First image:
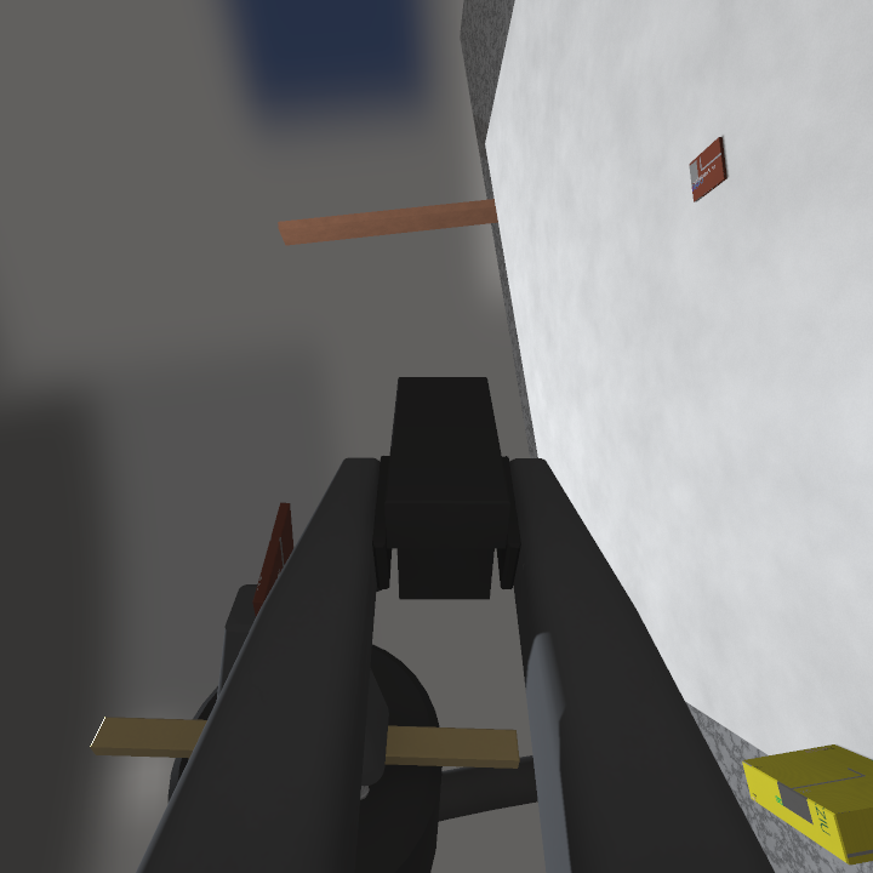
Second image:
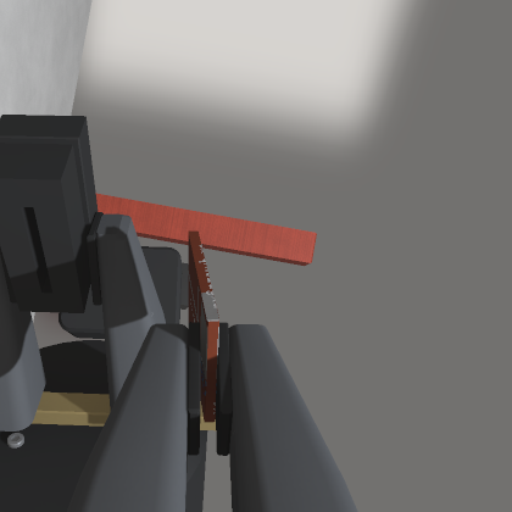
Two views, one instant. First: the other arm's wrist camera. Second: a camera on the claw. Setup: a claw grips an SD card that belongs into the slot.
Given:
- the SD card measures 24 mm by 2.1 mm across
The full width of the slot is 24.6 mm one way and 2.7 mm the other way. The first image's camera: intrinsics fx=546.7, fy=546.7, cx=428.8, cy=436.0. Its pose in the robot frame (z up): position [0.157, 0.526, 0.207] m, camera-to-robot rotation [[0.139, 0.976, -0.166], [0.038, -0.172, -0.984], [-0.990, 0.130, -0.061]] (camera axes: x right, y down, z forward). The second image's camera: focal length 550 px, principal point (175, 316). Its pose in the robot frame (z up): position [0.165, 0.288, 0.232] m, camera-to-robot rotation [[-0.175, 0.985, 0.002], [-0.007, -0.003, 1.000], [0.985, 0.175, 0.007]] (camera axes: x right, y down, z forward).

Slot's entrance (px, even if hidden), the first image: (442, 525)
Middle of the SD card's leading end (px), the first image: (272, 548)
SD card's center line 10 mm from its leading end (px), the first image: (276, 574)
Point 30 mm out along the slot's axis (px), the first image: (440, 619)
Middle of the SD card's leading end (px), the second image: (192, 279)
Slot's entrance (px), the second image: (37, 253)
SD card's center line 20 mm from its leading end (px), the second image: (203, 333)
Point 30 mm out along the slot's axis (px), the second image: (2, 357)
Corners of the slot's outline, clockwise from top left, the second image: (20, 207), (33, 207), (52, 293), (41, 292)
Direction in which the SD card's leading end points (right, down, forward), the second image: [-0.08, -0.58, 0.81]
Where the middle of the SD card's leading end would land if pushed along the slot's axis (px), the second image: (193, 270)
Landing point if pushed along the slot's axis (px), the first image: (270, 538)
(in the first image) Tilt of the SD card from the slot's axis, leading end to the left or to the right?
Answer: Right
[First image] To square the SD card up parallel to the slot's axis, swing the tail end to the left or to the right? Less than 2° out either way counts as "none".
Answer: Right
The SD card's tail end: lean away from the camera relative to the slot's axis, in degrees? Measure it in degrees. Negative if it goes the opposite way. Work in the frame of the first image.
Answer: 12
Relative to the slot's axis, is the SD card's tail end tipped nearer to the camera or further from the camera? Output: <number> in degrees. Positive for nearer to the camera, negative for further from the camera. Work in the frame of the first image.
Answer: -12
